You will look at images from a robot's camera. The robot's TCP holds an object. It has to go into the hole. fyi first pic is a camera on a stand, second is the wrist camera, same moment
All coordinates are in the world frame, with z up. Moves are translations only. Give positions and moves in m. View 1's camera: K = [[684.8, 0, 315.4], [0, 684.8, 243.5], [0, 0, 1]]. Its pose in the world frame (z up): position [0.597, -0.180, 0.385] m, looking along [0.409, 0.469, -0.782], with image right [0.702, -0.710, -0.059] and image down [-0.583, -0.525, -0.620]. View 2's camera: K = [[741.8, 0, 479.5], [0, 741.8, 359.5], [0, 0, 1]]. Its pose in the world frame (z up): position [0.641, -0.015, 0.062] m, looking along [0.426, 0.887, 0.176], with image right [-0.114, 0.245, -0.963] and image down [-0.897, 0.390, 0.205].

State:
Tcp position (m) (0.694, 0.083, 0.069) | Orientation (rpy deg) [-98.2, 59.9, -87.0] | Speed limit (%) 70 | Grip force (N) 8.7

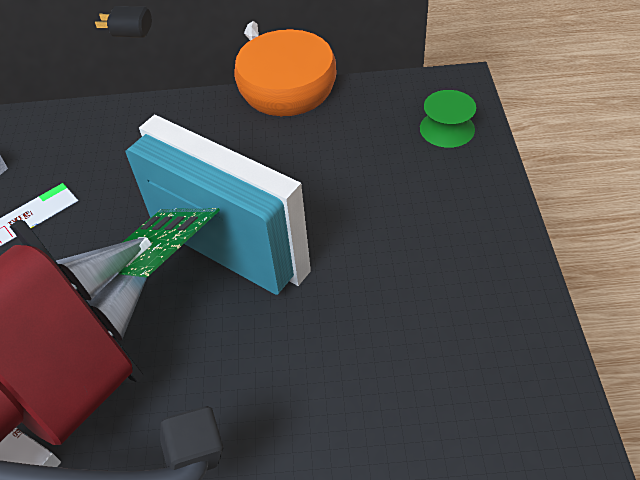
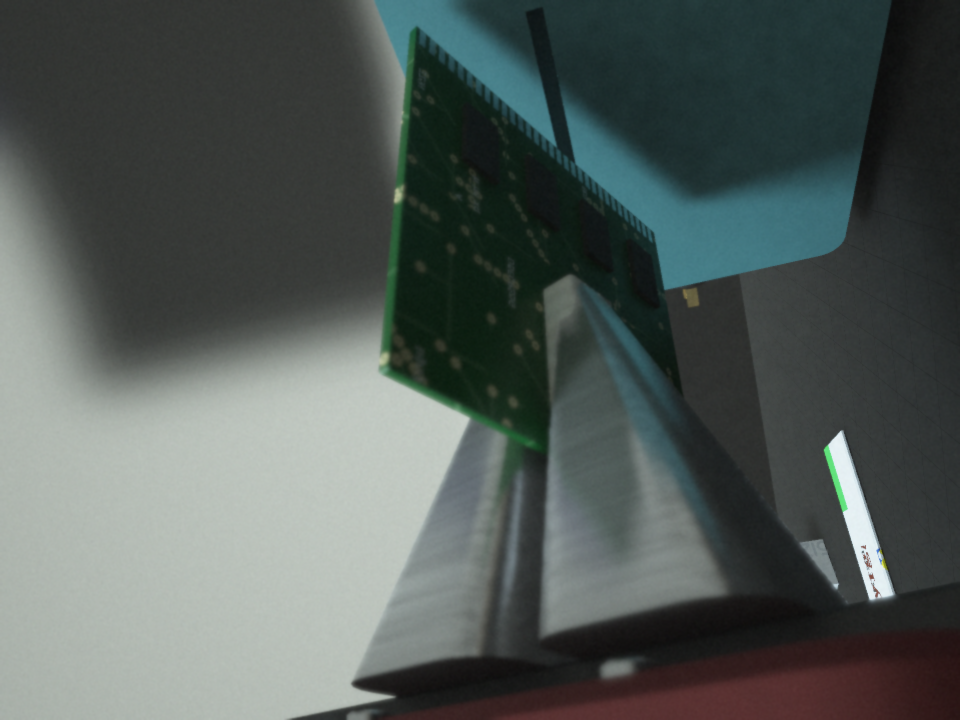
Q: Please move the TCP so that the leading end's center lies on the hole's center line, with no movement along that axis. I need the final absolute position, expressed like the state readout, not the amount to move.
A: (0.692, 0.093, 0.066)

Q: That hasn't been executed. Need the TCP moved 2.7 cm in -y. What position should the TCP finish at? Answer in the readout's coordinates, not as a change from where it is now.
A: (0.694, 0.056, 0.069)
